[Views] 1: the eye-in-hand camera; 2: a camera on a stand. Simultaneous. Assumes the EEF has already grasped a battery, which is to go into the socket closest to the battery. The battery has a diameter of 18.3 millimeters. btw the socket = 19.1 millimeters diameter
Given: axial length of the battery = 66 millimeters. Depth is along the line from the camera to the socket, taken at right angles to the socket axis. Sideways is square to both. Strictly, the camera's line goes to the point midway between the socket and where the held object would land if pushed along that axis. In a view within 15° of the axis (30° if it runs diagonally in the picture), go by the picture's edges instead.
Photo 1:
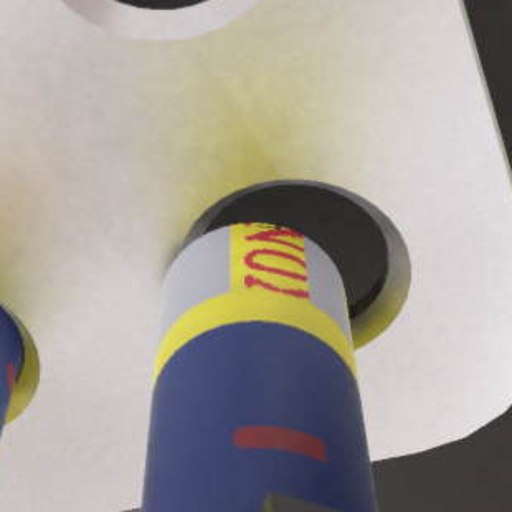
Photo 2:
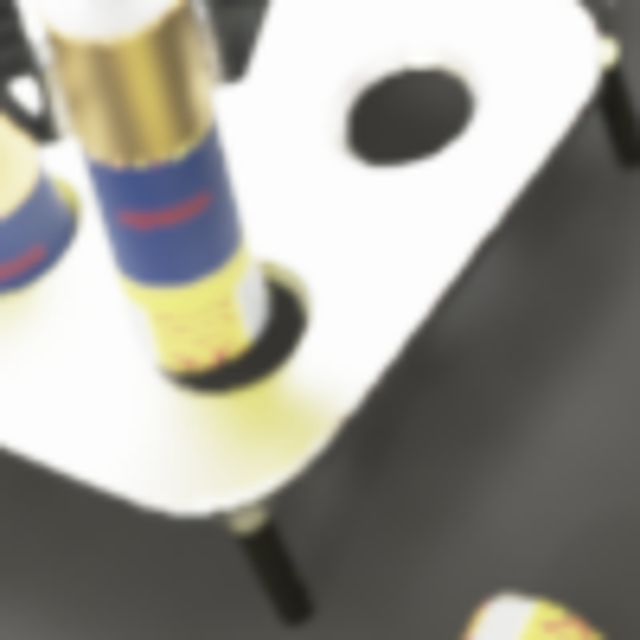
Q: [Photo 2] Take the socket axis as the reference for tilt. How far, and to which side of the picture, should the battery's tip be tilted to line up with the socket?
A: 7° to the right
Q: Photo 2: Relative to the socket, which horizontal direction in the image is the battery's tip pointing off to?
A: Left
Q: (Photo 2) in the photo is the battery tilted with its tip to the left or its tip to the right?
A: left
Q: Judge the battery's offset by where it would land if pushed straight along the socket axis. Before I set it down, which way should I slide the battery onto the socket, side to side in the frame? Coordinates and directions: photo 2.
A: Right
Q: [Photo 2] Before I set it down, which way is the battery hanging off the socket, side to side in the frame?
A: Left
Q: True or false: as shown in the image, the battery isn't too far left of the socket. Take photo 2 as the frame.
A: False
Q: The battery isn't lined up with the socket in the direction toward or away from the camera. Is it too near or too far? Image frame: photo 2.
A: Too far
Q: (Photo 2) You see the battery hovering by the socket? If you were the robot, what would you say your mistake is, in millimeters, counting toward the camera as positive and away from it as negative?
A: -3.3 mm
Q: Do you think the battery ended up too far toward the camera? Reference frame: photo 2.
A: No
